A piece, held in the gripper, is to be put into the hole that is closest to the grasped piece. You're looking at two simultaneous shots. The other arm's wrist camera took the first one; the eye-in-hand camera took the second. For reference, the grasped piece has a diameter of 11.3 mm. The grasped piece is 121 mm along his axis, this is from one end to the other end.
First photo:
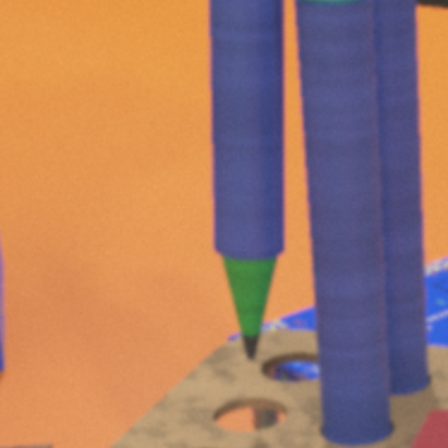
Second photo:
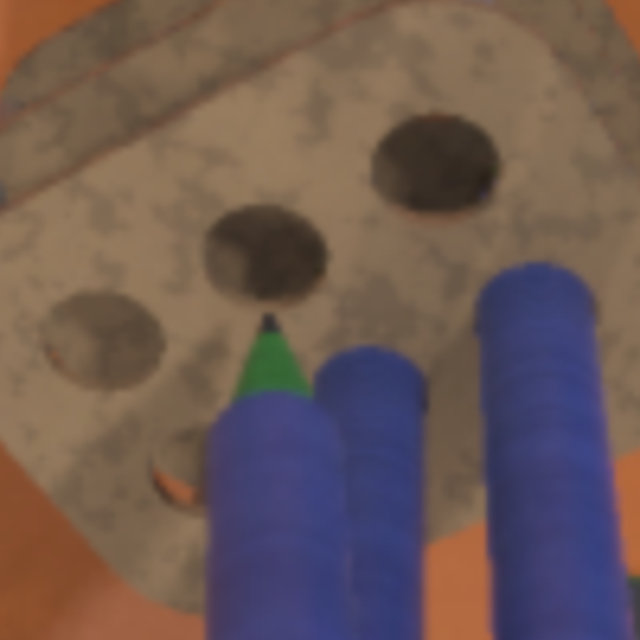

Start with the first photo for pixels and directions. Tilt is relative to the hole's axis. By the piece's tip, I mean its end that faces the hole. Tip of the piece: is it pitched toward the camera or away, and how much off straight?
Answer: Toward, 2°
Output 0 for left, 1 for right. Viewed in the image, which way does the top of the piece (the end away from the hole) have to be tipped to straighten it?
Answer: 0
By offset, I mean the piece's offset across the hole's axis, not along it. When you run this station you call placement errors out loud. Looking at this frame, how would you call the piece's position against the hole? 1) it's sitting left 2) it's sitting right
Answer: 2
